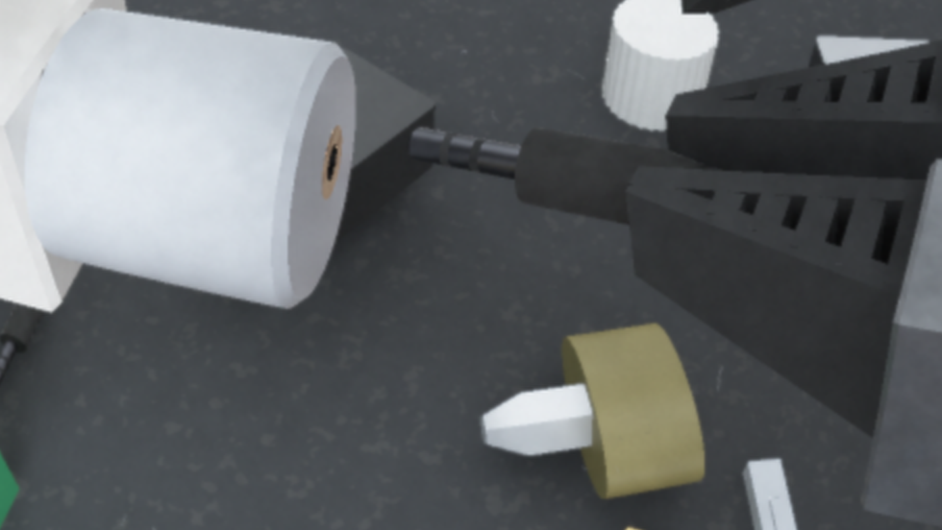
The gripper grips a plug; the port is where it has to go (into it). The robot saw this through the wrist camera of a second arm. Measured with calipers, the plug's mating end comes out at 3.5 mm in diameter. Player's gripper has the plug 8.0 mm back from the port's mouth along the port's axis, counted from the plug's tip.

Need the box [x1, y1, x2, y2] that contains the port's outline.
[326, 143, 337, 181]

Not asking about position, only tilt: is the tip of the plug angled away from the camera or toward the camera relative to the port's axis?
away

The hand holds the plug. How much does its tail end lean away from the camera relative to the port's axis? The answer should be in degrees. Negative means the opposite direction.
-22

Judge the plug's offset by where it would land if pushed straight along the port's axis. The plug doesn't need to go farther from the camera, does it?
No, it doesn't.

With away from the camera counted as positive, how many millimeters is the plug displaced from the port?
2.0 mm

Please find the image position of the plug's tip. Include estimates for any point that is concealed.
(413, 142)

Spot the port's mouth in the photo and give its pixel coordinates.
(332, 162)

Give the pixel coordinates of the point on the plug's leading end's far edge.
(419, 144)

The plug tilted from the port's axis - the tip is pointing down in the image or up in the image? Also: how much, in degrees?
up, 2°

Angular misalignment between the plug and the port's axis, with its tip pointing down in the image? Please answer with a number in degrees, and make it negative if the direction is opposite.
-2

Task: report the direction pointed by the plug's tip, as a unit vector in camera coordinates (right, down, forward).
[-0.81, -0.11, 0.57]

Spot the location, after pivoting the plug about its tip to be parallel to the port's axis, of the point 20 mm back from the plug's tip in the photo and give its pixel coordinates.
(600, 171)

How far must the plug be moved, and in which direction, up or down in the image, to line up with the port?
3.5 mm down

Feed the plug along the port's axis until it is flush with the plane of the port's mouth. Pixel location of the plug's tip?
(341, 131)
